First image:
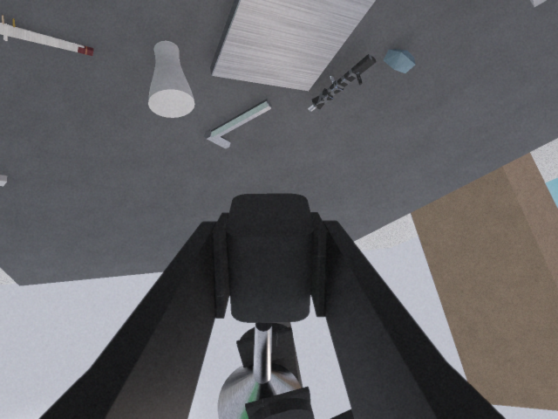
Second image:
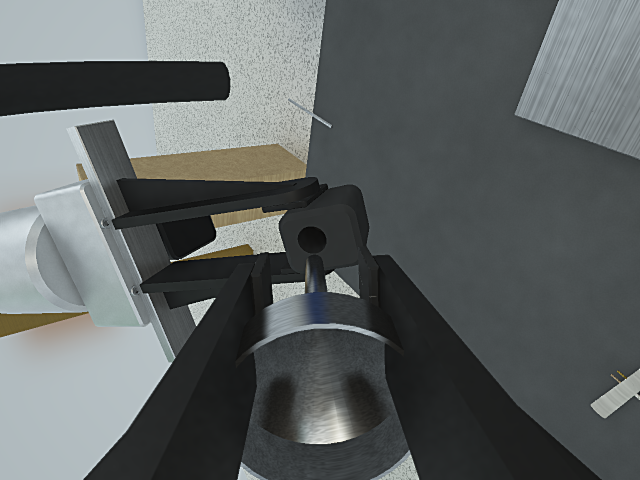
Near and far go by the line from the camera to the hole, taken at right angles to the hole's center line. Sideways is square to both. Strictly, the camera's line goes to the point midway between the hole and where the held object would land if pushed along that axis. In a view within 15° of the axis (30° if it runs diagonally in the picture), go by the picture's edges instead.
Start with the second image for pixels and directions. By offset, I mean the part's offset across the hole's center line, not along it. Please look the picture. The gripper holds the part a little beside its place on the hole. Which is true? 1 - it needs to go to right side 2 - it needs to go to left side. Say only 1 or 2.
2
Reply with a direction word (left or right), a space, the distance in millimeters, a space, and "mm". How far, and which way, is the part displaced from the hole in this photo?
right 4 mm
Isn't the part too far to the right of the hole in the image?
Yes
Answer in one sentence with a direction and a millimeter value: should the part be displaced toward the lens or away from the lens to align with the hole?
It should be displaced 2 mm toward the lens.
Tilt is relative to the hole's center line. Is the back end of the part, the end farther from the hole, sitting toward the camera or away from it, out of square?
Toward the camera
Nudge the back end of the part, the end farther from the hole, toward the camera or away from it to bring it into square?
Away from it
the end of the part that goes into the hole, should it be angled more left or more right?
right
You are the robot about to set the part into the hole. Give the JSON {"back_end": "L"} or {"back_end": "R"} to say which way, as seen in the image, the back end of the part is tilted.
{"back_end": "R"}
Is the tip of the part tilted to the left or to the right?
The tip is tilted to the left.
